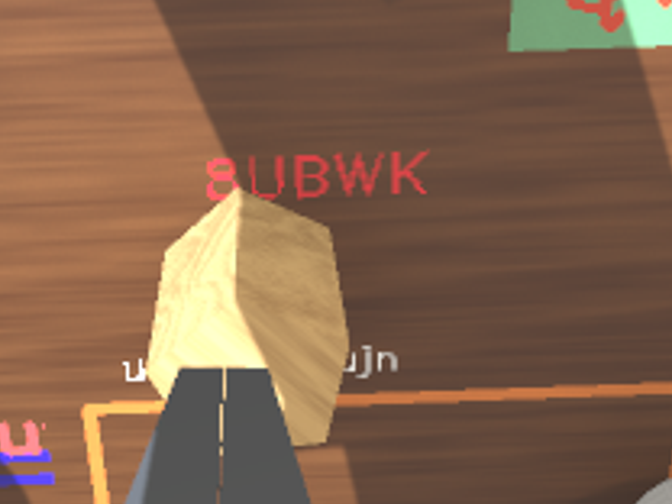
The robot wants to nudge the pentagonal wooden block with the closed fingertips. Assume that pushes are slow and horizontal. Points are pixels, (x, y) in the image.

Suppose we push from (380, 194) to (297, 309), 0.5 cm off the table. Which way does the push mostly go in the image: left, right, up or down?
down

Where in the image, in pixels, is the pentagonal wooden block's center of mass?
(251, 317)

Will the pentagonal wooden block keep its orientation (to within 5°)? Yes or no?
No
